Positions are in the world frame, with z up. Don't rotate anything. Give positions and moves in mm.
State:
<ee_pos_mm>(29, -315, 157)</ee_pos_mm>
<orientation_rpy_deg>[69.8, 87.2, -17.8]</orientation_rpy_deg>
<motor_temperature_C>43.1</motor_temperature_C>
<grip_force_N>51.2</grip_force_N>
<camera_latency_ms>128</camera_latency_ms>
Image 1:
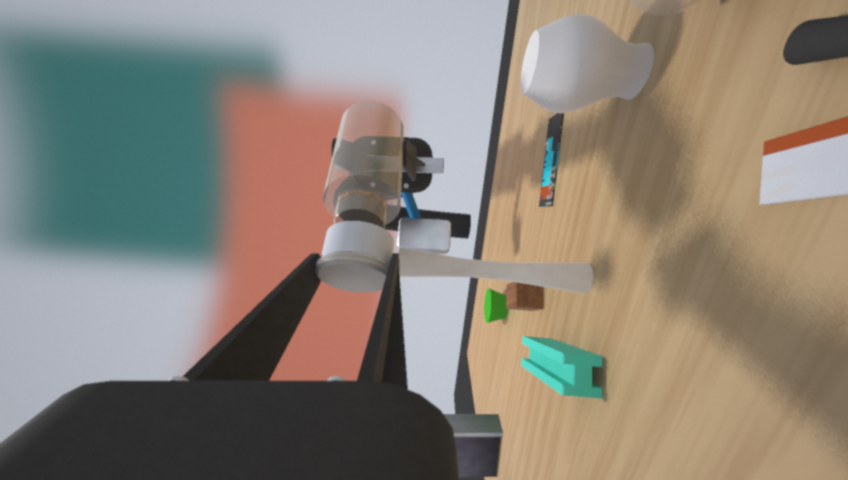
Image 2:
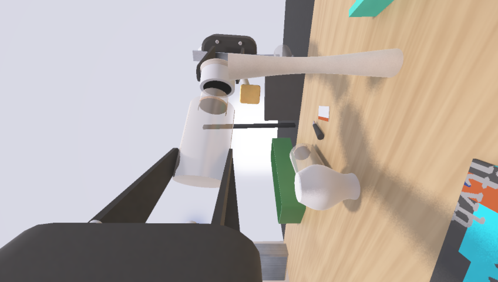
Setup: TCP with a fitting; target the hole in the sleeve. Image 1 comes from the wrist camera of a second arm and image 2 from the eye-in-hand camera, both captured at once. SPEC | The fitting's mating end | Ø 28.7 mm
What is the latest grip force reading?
51.2 N
